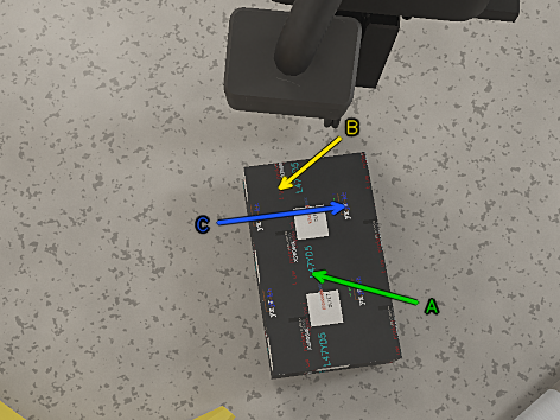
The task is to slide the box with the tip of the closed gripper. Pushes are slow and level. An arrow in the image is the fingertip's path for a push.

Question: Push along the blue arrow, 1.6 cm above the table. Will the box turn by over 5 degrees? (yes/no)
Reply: yes
